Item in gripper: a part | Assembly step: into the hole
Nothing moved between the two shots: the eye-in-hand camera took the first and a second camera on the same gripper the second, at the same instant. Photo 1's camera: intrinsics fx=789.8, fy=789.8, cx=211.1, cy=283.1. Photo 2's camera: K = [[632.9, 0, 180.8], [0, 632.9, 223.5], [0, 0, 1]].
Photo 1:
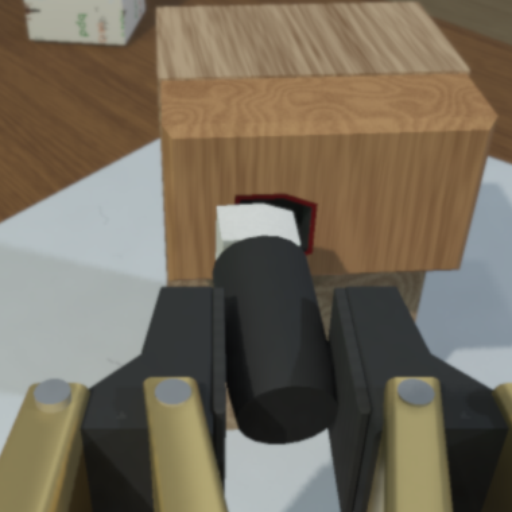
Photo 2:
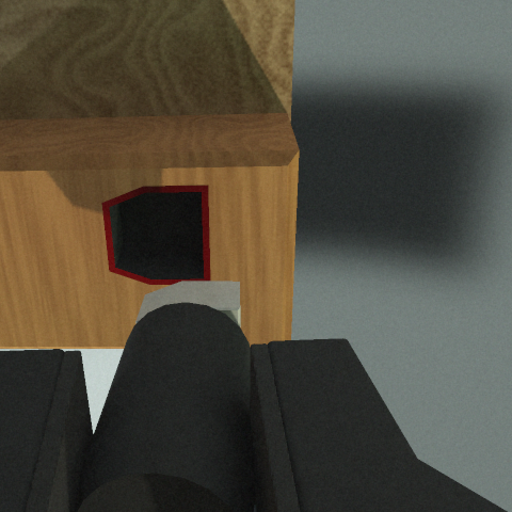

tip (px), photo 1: (253, 233)
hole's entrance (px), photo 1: (274, 230)
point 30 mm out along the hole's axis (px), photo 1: (296, 330)
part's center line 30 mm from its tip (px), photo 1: (277, 364)
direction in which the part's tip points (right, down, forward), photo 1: [-0.09, -0.72, 0.68]
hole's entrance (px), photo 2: (157, 237)
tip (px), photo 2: (193, 326)
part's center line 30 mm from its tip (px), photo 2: (170, 468)
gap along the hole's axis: 12 mm
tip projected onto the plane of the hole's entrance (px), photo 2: (196, 281)
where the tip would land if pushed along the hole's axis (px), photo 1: (246, 197)

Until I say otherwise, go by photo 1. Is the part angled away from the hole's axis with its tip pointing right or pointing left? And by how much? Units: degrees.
left, 0.3°

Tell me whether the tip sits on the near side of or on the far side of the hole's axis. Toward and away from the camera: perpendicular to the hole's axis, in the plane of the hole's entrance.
near side

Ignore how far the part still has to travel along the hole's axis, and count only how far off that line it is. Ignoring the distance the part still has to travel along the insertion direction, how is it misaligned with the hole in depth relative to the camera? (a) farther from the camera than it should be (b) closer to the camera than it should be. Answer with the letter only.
b

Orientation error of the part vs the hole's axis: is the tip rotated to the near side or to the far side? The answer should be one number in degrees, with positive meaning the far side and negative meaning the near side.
-7.9

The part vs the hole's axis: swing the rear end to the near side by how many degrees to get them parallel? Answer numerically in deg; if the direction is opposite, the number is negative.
+7.9

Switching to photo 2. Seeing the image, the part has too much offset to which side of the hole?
The right

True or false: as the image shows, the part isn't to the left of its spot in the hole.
True

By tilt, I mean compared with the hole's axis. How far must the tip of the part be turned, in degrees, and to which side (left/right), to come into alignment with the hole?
3.0 degrees, left
